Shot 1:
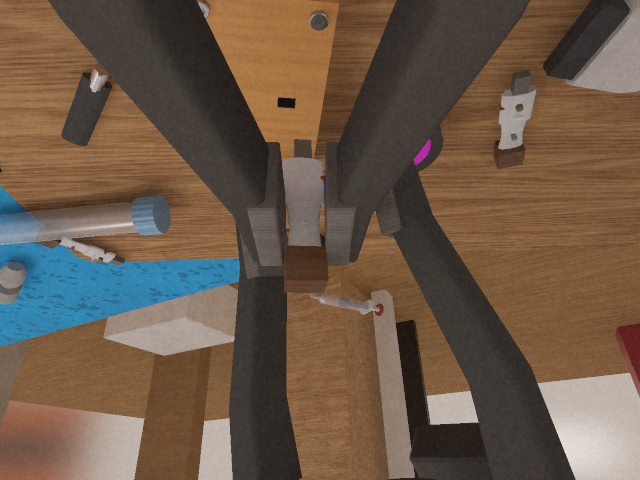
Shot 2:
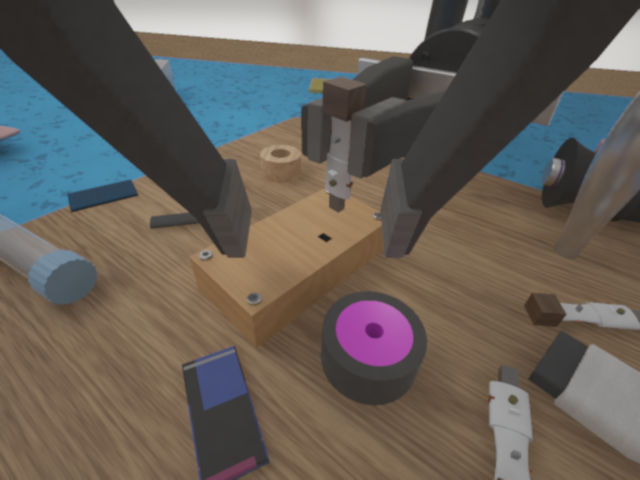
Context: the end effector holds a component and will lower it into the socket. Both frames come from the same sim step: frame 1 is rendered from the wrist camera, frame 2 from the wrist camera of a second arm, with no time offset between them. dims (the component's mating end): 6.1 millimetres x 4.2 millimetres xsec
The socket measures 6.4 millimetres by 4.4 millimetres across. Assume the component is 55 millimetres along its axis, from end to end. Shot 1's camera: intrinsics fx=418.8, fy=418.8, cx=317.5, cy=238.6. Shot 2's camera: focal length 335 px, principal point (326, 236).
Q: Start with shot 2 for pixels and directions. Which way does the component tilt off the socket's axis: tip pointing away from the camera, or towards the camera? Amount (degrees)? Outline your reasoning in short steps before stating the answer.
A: If it were straight, the component would be seen about 56° from end-on
It's seen about 54° from end-on
Its tail end leans 56 - 54 = 2° towards the camera, so its tip points away from the camera
Final answer: 2° away

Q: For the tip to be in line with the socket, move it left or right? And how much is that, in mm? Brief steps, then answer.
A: Tip at (336, 208), socket at (324, 237)
Gap along the axis ≈ 20.4 mm
Pushed straight in, it lands at (333, 242)
Its miss has a component of 9.3 px right
Scale that way ≈ 1.99 px/mm
Offset = 9.3 / 1.99 = 4.7 mm
Final answer: 4.7 mm left

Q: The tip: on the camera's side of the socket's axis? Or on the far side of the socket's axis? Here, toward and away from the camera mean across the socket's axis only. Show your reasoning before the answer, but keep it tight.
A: Shot 2: tip at (336, 208), socket at (324, 237)
Shot 1: tip at (302, 143), socket at (286, 102)
Let g be the gap along the axis, d the offset away from shot 2's camera, and s the offset to the right in shot 2
s ≈ 4.7 mm
In shot 2 it looks 13.6 mm out along the axis: 0.78 g + 0.63 d - 0.01 s = 13.6
In shot 1 it looks 13.4 mm out along the axis: 0.66 g - 0.59 d - 0.46 s = 13.4
Solving: g = 20.4 mm, d = -3.6 mm
Final answer: camera's side

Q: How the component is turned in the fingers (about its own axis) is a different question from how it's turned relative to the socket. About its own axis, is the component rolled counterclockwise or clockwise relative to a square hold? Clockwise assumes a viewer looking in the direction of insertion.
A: clockwise

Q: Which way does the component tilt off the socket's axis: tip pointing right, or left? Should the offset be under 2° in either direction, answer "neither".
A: neither

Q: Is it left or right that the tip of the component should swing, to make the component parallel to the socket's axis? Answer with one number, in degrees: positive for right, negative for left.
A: -1
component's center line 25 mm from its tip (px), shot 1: (303, 202)
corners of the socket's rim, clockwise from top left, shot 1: (278, 97), (295, 98), (294, 108), (277, 106)
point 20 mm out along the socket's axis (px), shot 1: (285, 142)
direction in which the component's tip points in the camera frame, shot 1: [-0.04, -0.88, 0.47]
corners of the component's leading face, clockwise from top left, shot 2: (328, 207), (334, 203), (344, 209), (338, 213)
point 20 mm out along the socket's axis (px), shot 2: (326, 204)
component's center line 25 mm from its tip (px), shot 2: (339, 159)
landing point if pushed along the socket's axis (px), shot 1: (301, 103)

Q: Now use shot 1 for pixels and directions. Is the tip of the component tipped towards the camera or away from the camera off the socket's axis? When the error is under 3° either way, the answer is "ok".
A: ok

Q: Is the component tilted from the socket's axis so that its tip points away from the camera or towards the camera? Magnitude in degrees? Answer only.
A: 2° towards
